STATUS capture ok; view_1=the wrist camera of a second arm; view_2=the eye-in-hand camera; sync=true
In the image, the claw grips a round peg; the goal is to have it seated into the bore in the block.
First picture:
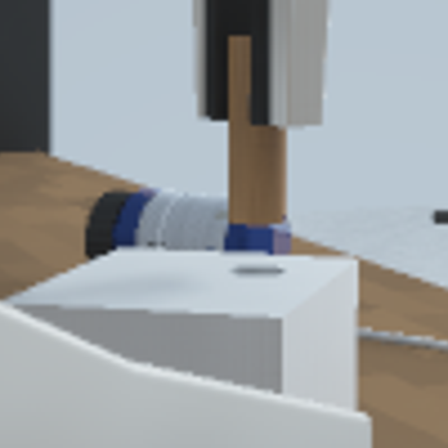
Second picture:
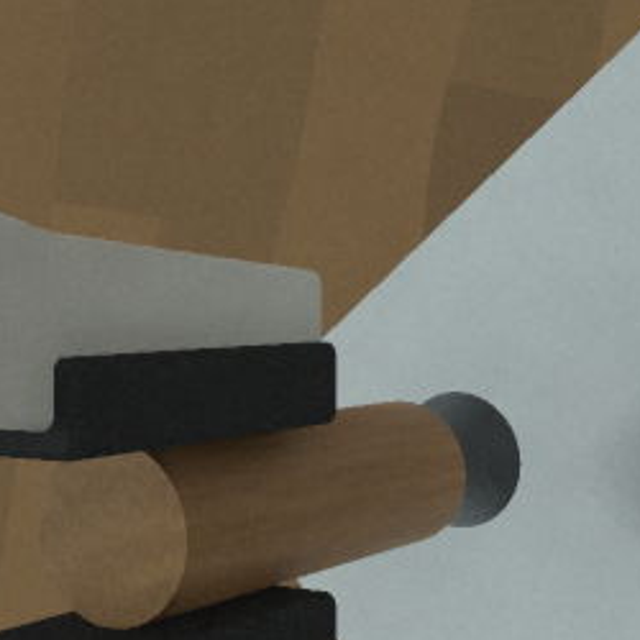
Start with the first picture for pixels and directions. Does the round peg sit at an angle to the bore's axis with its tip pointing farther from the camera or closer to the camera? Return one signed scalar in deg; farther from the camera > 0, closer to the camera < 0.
0
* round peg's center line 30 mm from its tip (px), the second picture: (190,517)
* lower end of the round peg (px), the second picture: (401,471)
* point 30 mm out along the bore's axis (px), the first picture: (257,127)
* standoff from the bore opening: 1.1 cm
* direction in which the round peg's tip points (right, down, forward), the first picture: [-0.02, 0.94, 0.33]
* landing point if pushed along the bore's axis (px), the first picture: (256,271)
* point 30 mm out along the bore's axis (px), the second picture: (274,499)
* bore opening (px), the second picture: (457,459)
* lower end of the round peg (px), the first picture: (257,221)

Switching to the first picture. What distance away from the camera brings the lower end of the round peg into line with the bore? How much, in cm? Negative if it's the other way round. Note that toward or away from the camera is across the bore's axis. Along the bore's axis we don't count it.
0.0
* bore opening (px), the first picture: (256,271)
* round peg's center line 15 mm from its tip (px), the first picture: (257,149)
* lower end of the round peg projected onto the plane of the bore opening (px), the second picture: (457,459)
